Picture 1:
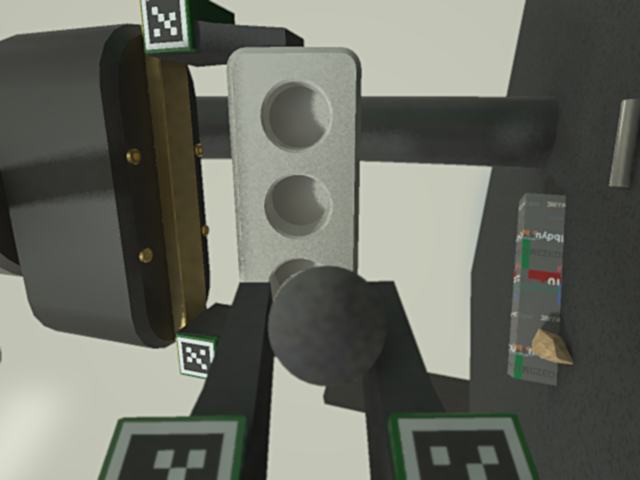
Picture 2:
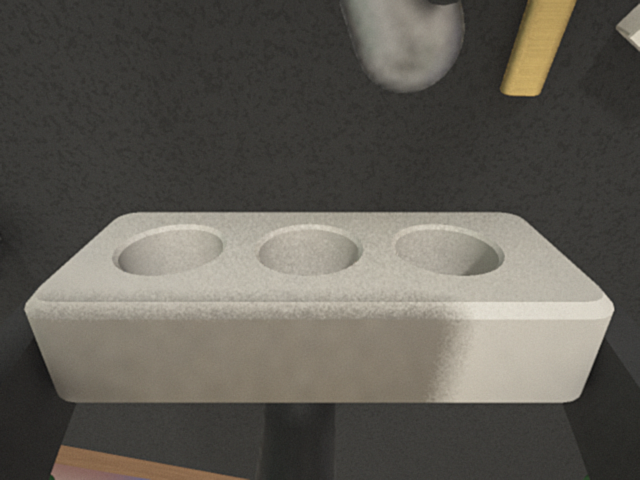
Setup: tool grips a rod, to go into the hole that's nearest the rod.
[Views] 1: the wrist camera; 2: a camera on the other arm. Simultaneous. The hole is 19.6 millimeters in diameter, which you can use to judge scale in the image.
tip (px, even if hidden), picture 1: x=309, y=305
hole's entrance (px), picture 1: x=300, y=287
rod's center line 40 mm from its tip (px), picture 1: x=326, y=323
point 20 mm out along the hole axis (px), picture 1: x=297, y=315
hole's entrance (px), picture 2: x=446, y=247
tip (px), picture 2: x=421, y=88
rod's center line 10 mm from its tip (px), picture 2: x=405, y=28
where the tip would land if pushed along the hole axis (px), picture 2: x=406, y=238
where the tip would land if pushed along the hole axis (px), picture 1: x=310, y=266
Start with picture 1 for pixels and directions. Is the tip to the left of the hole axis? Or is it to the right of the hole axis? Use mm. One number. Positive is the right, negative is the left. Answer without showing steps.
3.1
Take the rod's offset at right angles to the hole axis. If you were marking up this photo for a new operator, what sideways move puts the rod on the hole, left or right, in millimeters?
Left, 3.1 mm
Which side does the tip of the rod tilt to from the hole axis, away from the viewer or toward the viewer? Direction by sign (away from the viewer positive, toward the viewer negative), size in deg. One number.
21.3
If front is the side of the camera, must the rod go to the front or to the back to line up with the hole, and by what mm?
To the back, 7.4 mm.
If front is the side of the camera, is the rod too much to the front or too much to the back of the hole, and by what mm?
Too much to the front, 7.4 mm.
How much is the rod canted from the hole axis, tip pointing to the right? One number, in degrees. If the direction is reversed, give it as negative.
-3.2
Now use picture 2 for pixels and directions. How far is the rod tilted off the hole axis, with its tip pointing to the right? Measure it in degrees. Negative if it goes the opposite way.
21.4
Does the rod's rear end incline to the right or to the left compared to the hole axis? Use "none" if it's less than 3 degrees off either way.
left
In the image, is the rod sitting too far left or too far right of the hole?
Left
